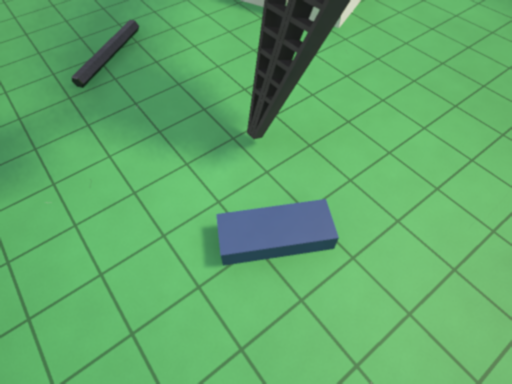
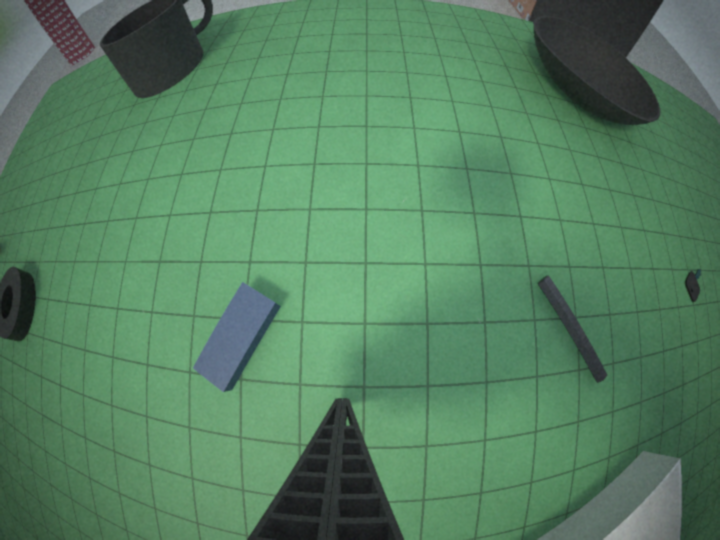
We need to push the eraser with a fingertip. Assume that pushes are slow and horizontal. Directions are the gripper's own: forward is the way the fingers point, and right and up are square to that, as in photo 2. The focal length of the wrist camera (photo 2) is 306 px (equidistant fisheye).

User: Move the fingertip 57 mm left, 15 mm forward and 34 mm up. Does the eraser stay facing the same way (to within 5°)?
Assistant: No

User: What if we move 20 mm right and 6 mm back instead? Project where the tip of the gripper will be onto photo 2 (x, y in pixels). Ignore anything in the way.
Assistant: (384, 409)

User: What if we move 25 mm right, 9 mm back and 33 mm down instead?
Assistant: (392, 462)

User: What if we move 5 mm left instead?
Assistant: (332, 404)

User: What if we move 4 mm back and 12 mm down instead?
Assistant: (343, 427)
